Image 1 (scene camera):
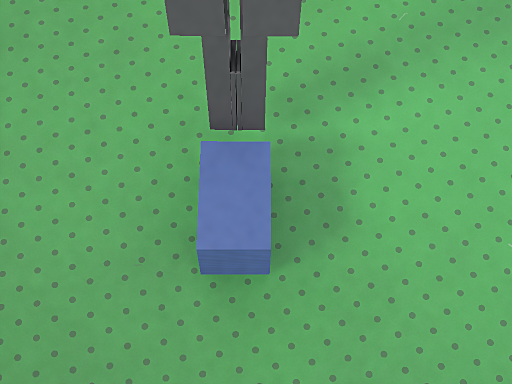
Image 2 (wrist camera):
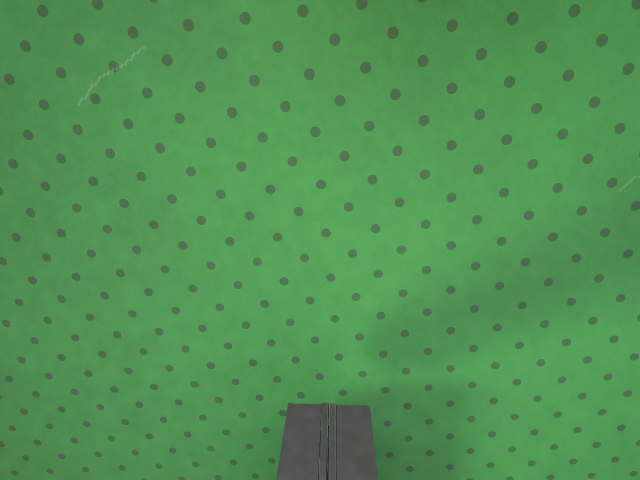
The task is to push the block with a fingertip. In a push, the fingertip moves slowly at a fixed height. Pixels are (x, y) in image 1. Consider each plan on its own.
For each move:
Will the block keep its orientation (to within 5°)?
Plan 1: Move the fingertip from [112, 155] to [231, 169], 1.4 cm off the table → No.
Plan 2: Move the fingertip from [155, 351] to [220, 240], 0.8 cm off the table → Yes.
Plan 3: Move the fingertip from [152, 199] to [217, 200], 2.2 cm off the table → Yes.
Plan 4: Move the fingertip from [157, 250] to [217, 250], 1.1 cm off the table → No.
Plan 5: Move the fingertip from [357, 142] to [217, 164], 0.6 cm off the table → No.
